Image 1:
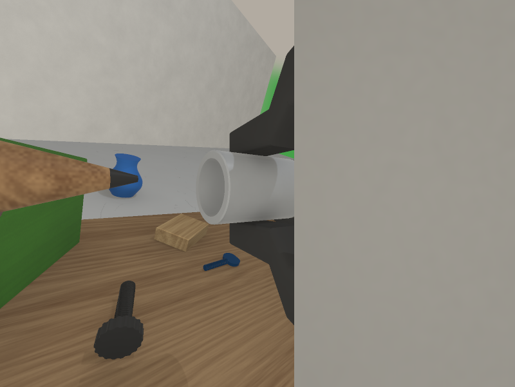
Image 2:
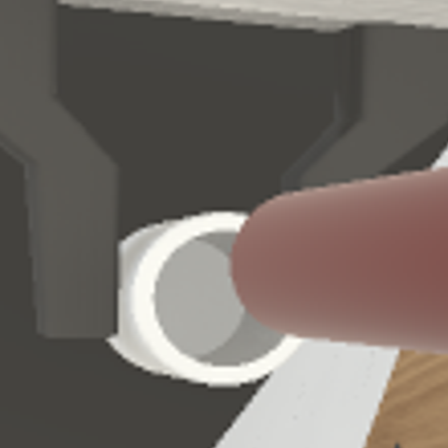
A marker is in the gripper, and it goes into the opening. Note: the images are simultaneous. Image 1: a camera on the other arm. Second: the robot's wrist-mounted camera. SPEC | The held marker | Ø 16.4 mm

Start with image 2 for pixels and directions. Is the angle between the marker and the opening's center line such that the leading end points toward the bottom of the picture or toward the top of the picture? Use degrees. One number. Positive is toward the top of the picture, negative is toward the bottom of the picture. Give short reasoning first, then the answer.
Leading end at [252, 265]
50 mm back along its center line: [379, 262]
If it were straight, that would be at [370, 257]
The difference has a component of 5.3 px toward the bottom of the picture
At about 10.16 px/mm, that's 5.3 / 10.16 = 0.5 mm
Its back end leans asin(0.5 / 50) = 1° that way, so its leading end points toward the top of the picture
Answer: 1
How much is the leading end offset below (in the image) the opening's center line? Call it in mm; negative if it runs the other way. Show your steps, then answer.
Leading end at [252, 265], opening at [227, 298]
Gap along the axis ≈ 22.2 mm
Pushed straight in, it lands at [214, 268]
Its miss has a component of 29.9 px toward the top of the picture
Scale that way ≈ 7.26 px/mm
Offset = 29.9 / 7.26 = 4.1 mm
Answer: -4.1
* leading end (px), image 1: [137, 178]
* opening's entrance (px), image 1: [210, 187]
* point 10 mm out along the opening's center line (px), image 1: [179, 186]
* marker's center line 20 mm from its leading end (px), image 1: [30, 176]
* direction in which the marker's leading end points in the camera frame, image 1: [0.80, -0.02, 0.60]
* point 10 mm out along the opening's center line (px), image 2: [244, 298]
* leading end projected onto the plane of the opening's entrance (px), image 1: [216, 181]
